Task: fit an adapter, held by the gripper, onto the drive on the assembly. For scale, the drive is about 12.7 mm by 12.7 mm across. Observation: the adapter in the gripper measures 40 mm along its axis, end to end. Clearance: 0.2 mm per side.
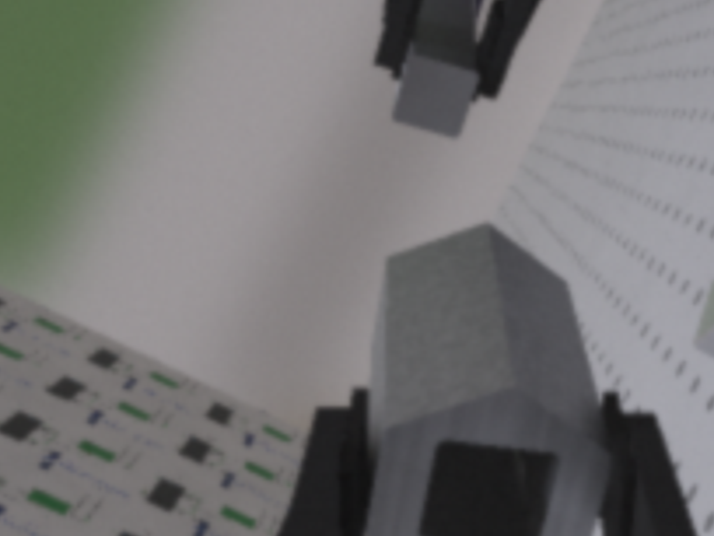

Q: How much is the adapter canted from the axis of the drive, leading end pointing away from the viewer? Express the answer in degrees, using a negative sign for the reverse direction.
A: -1
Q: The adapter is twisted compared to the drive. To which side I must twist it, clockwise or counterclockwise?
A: Clockwise
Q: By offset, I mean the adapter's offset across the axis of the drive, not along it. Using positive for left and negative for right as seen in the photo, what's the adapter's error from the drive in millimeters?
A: -6 mm
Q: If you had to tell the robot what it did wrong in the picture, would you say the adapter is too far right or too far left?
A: I'd say it's too far right.
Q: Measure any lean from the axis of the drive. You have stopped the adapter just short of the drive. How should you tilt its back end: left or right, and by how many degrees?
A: Left, 3°
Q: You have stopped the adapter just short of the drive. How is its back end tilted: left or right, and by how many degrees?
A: Right, 3°
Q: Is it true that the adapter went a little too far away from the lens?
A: Yes
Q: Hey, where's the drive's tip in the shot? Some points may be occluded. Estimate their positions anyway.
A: (434, 97)
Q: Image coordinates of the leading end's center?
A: (468, 314)
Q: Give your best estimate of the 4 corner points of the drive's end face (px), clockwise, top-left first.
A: (409, 53), (480, 73), (459, 140), (390, 120)
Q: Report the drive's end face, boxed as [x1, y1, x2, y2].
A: [390, 53, 480, 140]
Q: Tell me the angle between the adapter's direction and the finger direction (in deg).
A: 3
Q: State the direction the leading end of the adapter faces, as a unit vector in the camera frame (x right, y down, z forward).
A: [-0.04, -0.46, 0.89]
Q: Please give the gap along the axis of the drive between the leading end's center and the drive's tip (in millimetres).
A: 62
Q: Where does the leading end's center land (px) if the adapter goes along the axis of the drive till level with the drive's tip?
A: (467, 149)
